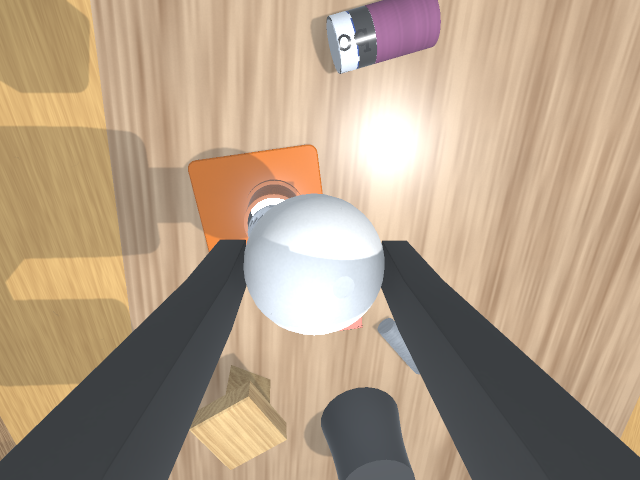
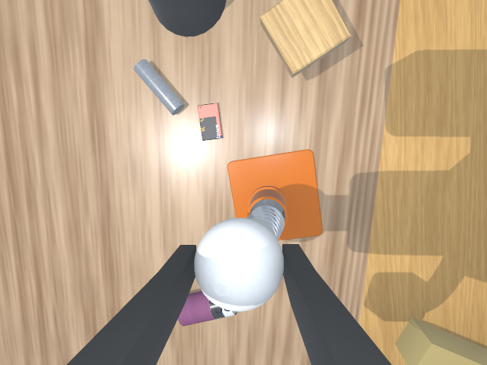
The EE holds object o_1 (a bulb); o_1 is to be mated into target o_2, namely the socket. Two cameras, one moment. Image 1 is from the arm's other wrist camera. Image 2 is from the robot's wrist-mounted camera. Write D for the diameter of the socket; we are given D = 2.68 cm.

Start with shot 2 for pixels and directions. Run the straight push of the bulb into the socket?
No. Tilt the bulb's rear end 15 degrees right and 6 degrees to the near side, pivoting on its leading end. Then guide it straight in.
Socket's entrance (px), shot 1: (274, 223)
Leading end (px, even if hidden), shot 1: (273, 230)
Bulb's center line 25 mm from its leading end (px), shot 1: (288, 242)
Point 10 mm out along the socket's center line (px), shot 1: (273, 229)
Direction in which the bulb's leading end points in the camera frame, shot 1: [-0.37, -0.23, 0.90]
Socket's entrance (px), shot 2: (267, 216)
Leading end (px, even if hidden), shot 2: (267, 221)
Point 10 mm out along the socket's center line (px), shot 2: (267, 220)
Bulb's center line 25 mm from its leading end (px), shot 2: (256, 236)
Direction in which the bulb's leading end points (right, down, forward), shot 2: [0.35, -0.26, 0.90]
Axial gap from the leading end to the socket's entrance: 11 mm
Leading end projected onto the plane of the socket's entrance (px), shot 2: (267, 216)
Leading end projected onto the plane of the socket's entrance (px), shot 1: (273, 223)
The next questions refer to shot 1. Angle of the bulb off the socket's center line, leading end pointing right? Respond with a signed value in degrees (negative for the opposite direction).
-15
